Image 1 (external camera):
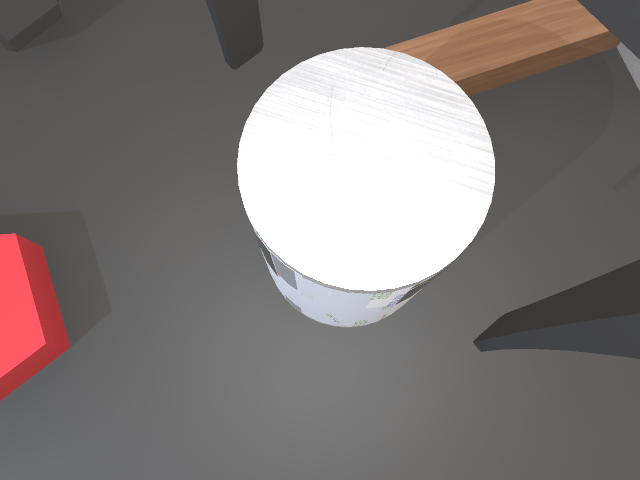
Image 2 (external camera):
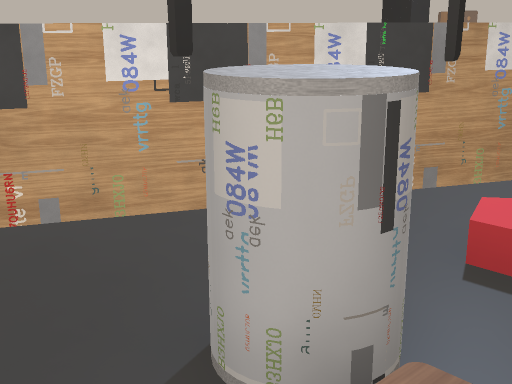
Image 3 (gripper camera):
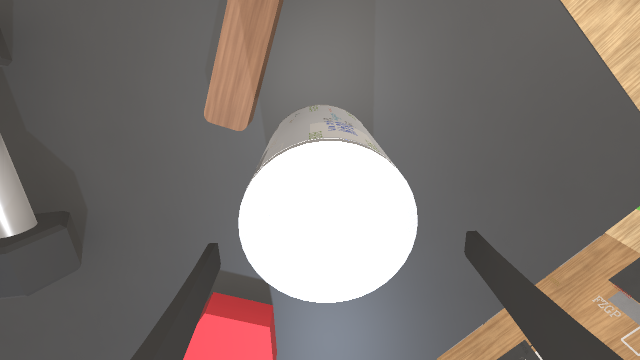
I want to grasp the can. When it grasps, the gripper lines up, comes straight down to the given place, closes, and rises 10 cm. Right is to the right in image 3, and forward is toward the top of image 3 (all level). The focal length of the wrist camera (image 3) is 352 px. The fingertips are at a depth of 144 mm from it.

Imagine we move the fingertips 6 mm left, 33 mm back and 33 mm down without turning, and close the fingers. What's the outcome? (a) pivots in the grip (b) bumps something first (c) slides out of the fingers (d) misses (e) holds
c

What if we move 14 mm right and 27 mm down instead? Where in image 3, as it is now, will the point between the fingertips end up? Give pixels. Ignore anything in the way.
(366, 218)

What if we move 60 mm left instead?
(194, 249)

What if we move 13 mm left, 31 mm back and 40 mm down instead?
(310, 260)

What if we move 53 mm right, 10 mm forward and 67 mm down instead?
(424, 171)

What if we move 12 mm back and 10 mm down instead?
(340, 259)

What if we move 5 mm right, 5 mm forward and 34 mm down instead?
(347, 203)

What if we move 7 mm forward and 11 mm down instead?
(340, 220)

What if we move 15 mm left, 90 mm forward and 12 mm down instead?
(304, 8)
